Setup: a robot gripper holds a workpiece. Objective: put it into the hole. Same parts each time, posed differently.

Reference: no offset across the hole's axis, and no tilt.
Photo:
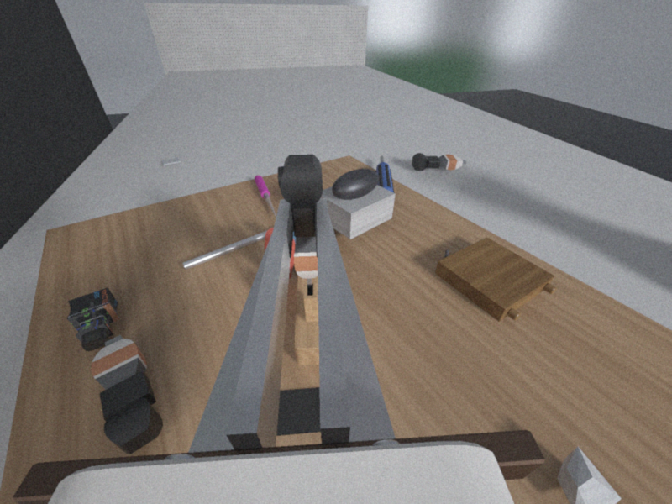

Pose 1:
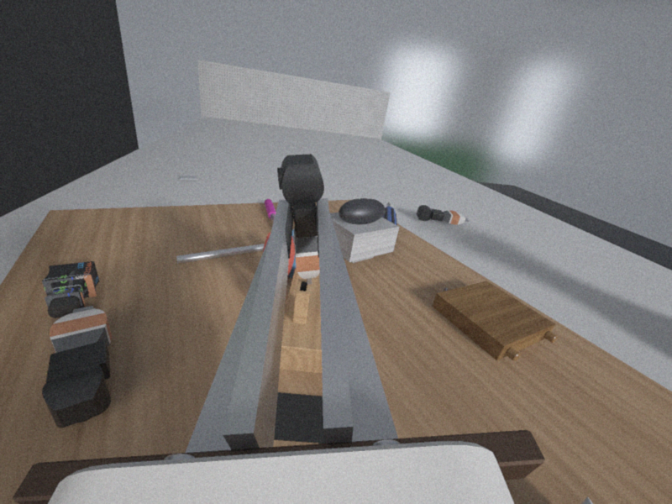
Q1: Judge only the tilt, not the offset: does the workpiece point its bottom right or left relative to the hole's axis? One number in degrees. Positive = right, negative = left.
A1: 8

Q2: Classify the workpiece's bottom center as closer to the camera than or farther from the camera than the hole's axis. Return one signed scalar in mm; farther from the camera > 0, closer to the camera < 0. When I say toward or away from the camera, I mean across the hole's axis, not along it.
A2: 4

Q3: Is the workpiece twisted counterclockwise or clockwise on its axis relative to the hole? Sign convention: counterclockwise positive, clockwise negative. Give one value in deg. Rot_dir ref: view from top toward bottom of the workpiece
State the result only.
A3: 11

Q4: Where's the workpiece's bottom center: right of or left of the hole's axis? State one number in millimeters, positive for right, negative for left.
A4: 3

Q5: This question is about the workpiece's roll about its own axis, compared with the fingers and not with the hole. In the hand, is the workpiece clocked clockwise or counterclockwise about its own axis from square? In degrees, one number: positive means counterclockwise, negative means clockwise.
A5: 6

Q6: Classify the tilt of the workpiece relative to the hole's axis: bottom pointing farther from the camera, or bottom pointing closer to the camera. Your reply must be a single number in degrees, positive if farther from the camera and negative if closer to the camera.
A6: 11

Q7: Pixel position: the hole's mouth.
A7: [303, 286]

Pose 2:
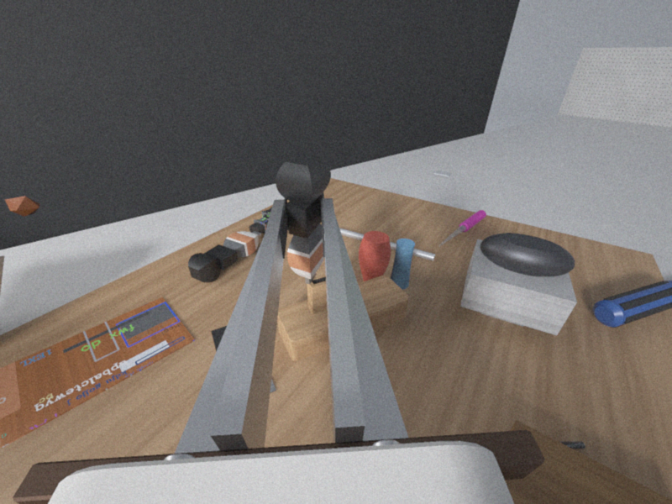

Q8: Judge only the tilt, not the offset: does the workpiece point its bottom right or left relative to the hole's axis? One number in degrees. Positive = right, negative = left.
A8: 1

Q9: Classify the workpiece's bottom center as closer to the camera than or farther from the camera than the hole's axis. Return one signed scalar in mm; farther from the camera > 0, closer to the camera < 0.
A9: -1

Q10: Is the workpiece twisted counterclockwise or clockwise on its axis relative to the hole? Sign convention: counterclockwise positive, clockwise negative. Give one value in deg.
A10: 39

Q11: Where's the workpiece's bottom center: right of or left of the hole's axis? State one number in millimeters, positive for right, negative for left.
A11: -5

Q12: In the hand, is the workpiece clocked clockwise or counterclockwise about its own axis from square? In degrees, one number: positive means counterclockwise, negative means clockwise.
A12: -27

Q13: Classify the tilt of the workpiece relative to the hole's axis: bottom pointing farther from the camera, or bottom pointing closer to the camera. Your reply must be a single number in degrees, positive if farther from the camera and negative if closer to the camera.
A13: 6

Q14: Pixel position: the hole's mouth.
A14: [320, 280]

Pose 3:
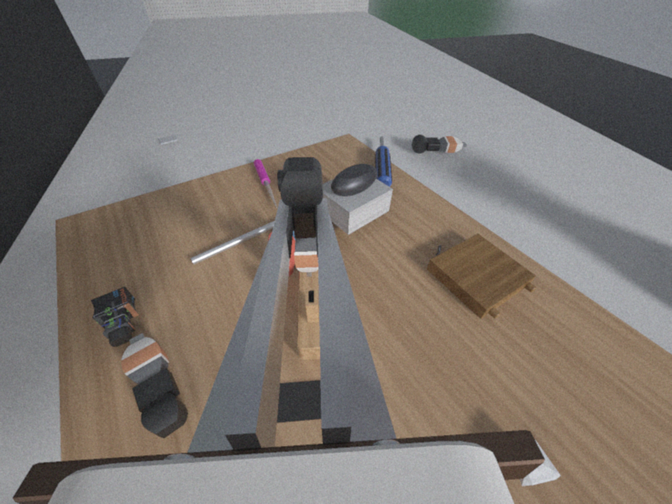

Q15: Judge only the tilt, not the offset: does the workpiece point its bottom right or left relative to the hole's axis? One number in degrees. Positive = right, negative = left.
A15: 0

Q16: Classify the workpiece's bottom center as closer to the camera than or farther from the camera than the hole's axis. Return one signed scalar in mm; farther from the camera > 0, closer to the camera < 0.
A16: 0

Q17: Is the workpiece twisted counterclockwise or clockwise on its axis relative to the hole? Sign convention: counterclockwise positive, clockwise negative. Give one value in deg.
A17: 0

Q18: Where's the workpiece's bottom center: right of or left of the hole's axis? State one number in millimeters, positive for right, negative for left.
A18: 0

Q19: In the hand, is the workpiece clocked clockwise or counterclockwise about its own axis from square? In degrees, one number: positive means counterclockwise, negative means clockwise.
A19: 0

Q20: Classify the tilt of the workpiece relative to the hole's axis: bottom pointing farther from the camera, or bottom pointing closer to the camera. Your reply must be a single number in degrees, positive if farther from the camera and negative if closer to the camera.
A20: 0

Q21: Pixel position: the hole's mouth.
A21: [311, 296]
